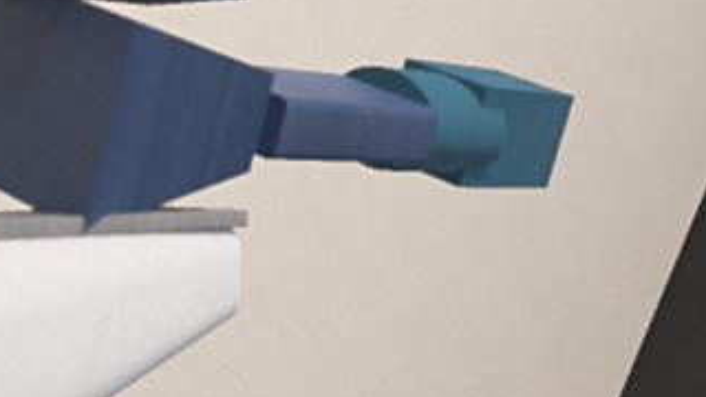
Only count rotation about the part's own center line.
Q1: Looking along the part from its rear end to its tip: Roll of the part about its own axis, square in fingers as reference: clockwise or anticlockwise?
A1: Clockwise
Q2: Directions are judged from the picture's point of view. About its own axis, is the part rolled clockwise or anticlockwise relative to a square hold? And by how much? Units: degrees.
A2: 18 deg clockwise
